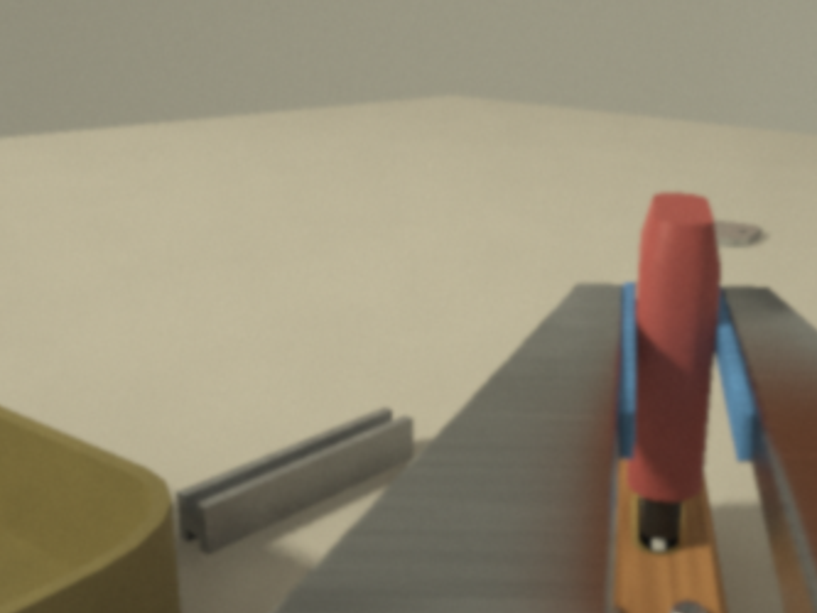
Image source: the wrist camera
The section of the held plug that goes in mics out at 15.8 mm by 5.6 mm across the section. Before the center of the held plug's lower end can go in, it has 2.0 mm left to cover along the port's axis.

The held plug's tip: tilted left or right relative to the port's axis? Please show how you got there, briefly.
Tip at (659, 509)
30 mm back along its center line: (674, 313)
If it were straight, that would be at (664, 310)
The difference has a component of 9.3 px right
At about 7.29 px/mm, that's 9.3 / 7.29 = 1.3 mm
Its top leans asin(1.3 / 30) = 2° that way, so its tip points left
Answer: left

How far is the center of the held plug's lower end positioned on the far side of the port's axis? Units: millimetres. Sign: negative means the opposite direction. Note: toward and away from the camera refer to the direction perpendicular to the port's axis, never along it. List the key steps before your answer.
Tip at (659, 509), port at (657, 520)
Gap along the axis ≈ 2.0 mm
Pushed straight in, it lands at (658, 522)
Its miss has a component of 2.1 px toward the camera
Scale that way ≈ 3.66 px/mm
Offset = 2.1 / 3.66 = 0.6 mm
Answer: -0.6

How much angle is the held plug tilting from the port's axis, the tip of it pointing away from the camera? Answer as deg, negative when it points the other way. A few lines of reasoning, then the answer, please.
Tip at (659, 509)
30 mm back along its center line: (674, 313)
If it were straight, that would be at (664, 310)
The difference has a component of 2.2 px toward the camera
At about 2.32 px/mm, that's 2.2 / 2.32 = 0.9 mm
Its top leans asin(0.9 / 30) = 2° that way, so its tip points away from the camera
Answer: 2

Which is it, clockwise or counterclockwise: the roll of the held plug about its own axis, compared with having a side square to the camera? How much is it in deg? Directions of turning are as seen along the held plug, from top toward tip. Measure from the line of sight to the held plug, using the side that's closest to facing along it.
4° counterclockwise
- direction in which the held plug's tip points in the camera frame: [-0.06, 0.97, 0.23]
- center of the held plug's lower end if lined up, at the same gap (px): (658, 507)
